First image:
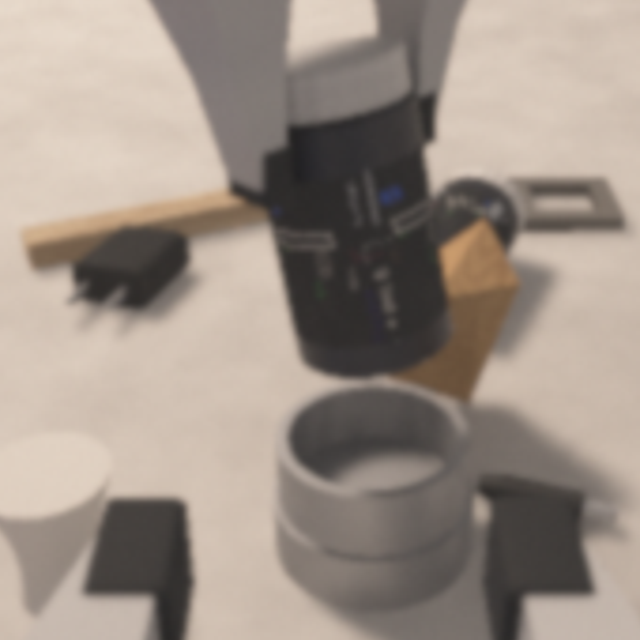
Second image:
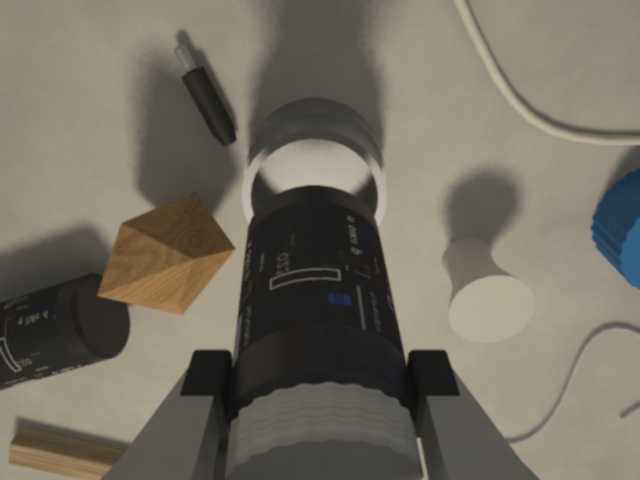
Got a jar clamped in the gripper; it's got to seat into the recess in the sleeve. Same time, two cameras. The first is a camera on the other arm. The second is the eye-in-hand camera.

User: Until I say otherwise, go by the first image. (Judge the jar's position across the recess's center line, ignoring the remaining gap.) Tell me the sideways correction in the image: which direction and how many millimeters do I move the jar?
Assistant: Left, 2 mm
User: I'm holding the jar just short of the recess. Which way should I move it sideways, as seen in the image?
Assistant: Left.
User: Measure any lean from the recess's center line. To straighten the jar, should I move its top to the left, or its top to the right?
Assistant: Top to the right
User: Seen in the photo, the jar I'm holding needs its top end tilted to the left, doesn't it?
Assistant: No
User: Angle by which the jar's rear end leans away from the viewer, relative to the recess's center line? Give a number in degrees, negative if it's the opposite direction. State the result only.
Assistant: 5.5
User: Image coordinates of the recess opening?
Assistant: [372, 434]
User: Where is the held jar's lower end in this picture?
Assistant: [376, 345]
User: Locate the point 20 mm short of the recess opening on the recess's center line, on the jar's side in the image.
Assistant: [371, 378]
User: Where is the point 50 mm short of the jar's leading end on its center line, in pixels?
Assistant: [344, 178]
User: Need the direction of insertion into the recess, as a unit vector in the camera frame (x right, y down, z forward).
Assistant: [0.03, 0.89, 0.46]
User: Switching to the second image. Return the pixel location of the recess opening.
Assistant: [314, 200]
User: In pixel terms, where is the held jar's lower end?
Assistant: [312, 235]
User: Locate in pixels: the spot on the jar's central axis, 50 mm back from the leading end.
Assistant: [318, 357]
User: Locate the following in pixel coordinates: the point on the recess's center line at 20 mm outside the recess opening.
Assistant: [313, 224]
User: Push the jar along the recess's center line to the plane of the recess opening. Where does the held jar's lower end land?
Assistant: [313, 196]
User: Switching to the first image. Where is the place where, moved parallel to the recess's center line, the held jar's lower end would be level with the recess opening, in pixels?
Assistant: [377, 436]
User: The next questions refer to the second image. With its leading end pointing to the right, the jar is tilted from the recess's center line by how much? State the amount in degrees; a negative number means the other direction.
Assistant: -2.6
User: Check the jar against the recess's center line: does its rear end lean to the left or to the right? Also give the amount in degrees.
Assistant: Right, 2.6 degrees
